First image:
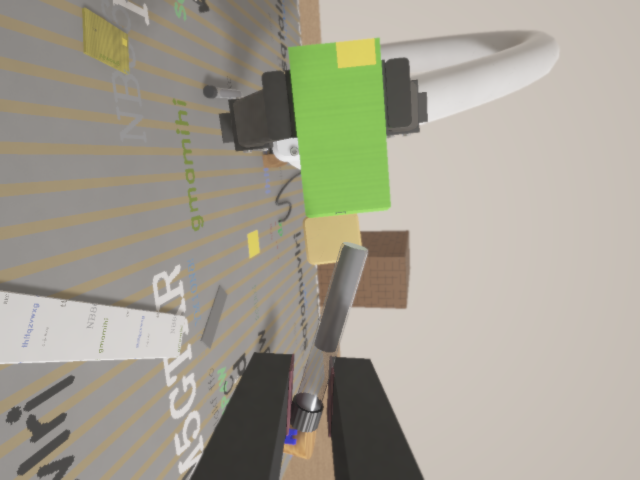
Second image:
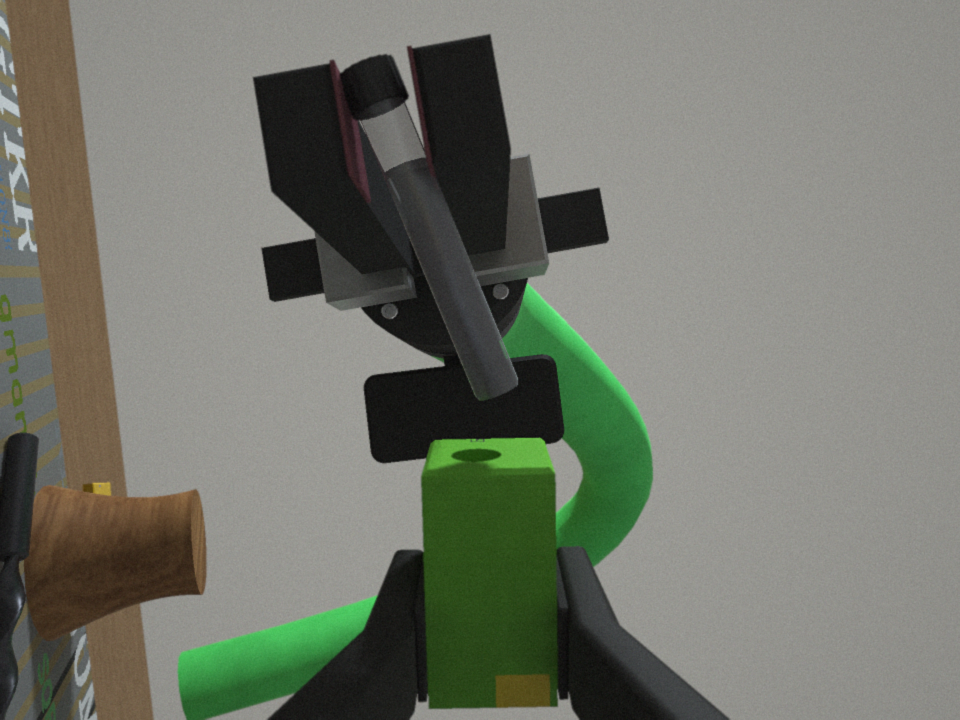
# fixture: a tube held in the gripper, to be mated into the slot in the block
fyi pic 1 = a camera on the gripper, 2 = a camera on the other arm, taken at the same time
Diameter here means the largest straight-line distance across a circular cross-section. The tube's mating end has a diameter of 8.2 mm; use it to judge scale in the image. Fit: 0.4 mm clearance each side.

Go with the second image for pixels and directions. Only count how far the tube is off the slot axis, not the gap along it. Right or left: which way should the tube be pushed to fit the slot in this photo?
It should be pushed to the left.
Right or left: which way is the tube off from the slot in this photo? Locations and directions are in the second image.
It's off to the right.
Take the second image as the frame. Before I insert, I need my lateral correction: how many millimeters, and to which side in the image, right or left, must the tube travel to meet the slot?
4.2 mm, left
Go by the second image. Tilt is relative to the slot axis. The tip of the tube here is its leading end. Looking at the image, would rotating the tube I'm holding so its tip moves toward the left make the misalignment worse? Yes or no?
No
